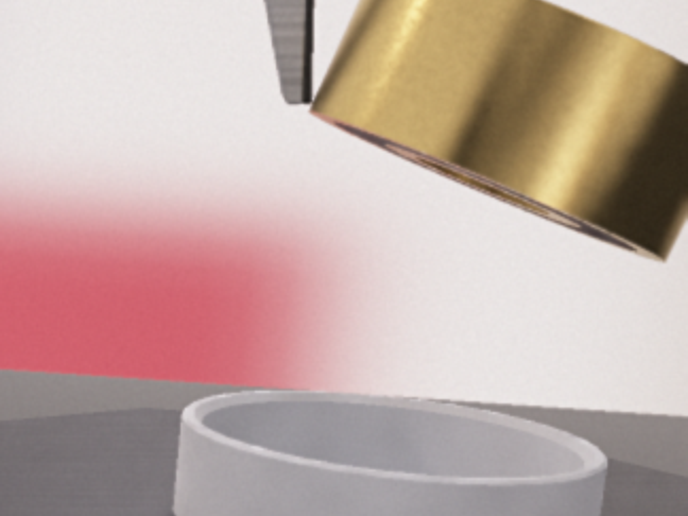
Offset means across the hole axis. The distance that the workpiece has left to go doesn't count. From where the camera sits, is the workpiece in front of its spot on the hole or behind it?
behind
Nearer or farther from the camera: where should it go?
nearer
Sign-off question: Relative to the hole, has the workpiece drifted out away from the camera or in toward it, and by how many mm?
Out away from the camera, 3.5 mm
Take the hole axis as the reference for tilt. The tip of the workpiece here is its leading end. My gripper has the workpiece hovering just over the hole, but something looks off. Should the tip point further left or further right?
Further right.
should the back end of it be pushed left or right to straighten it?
left
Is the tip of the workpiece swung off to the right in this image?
No.
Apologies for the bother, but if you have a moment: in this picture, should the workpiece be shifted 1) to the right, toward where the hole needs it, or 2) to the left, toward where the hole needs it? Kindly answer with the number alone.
2
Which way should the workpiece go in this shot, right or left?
It should go left.
